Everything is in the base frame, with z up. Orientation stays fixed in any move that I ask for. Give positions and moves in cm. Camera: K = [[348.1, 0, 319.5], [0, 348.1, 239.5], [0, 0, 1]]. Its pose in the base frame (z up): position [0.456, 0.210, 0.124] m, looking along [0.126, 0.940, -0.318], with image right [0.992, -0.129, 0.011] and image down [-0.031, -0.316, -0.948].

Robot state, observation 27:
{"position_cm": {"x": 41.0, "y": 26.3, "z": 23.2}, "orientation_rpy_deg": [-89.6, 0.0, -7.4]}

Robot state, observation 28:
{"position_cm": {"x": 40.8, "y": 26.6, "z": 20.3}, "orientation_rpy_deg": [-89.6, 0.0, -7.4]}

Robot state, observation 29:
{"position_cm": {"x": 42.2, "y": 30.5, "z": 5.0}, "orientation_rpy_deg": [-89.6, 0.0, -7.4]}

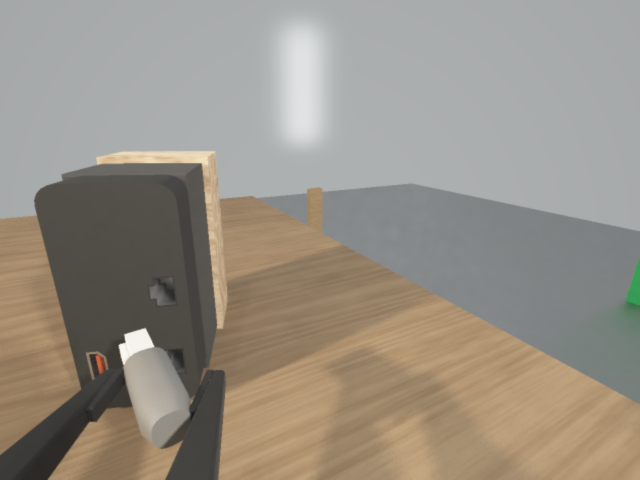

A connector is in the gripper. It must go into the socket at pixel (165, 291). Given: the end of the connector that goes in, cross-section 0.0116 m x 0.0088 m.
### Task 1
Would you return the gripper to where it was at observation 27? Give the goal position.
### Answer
{"x": 41.0, "y": 26.3, "z": 23.2}
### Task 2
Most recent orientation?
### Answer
[-89.6, 0.0, -7.4]
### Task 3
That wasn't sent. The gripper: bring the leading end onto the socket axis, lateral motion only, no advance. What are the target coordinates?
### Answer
{"x": 42.8, "y": 30.5, "z": 6.1}
